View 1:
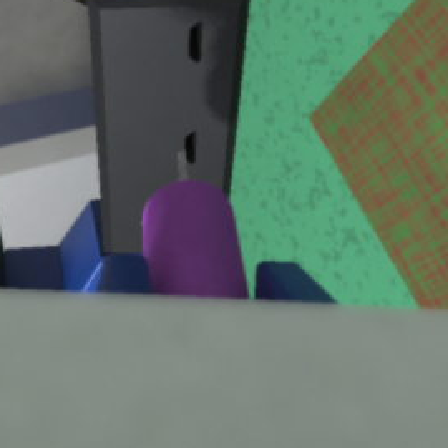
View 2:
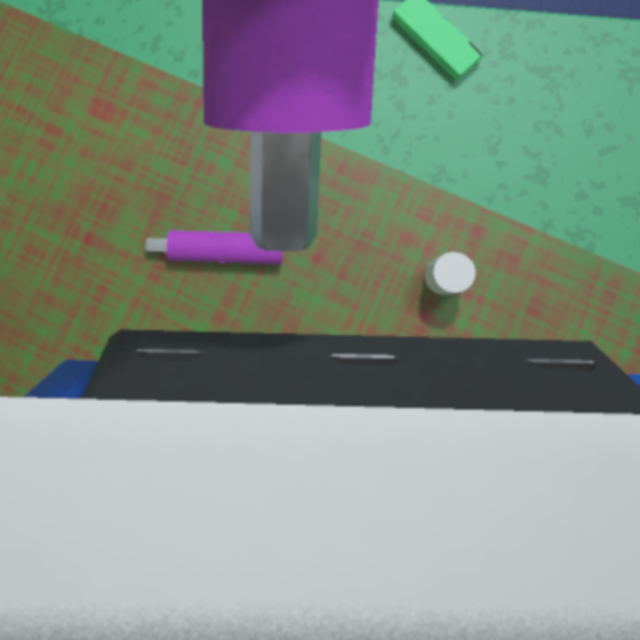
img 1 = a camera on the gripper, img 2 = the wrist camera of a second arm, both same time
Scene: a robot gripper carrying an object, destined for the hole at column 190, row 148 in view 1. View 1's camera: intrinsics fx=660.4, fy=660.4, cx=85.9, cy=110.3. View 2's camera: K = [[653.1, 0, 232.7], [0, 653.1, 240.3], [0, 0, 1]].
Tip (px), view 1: [181, 160]
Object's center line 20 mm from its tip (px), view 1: [192, 262]
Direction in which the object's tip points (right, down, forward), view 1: [0.04, -0.60, 0.80]
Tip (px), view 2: [283, 249]
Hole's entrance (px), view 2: [364, 359]
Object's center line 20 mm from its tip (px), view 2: [288, 44]
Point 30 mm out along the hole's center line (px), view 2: [387, 86]
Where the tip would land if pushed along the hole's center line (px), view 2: [279, 370]
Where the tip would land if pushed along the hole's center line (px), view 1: [175, 105]

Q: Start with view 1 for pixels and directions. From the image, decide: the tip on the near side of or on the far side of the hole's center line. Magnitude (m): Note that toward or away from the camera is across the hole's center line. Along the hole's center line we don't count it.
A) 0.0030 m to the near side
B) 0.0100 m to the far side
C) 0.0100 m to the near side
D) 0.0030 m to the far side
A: C

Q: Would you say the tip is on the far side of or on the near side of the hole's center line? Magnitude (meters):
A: Near side, 0.0100 m

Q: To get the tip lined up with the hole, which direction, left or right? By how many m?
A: Right, 0.0017 m

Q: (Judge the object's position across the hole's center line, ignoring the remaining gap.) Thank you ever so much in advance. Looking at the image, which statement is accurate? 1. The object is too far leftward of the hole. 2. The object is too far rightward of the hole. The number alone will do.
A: 1

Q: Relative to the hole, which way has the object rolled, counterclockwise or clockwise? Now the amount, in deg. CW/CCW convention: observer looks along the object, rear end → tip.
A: Counterclockwise, 3 deg

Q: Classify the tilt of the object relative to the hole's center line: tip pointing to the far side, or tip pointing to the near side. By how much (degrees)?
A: Far side, 1 deg
